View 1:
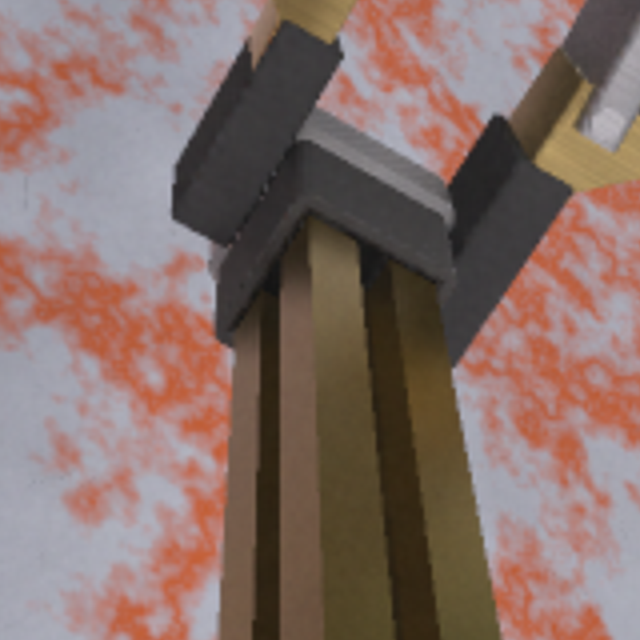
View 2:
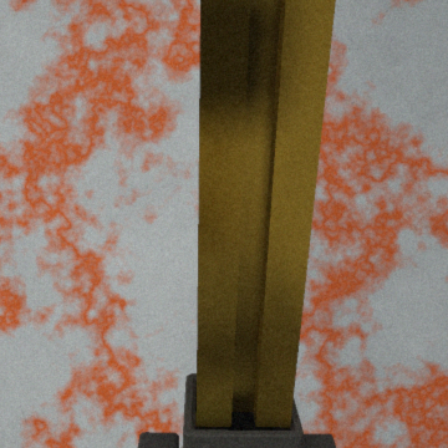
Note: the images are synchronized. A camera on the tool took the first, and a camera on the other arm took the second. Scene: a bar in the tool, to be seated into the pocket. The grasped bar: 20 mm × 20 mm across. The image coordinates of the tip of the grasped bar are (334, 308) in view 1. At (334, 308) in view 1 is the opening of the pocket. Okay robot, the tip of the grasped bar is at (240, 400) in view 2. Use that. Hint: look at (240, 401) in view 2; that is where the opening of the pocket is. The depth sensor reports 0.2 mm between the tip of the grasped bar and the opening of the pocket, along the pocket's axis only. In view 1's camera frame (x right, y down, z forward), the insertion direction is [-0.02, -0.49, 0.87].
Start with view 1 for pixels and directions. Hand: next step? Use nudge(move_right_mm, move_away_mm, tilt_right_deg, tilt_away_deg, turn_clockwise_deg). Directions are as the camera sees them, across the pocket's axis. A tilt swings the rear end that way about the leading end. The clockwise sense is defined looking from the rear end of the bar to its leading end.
nudge(0.0, 0.0, 0, 0, 0)

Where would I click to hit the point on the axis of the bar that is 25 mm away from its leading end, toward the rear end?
(339, 394)

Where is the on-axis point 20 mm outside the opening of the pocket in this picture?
(338, 375)

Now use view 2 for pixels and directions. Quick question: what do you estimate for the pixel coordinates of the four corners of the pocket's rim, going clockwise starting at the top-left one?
(196, 377), (278, 378), (291, 428), (194, 427)

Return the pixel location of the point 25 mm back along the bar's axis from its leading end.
(245, 299)

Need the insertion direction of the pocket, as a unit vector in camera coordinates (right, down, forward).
[-0.02, 0.90, 0.44]

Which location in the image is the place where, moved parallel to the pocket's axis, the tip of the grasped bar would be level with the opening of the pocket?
(240, 401)

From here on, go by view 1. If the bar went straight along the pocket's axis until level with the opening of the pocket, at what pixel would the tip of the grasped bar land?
(334, 308)
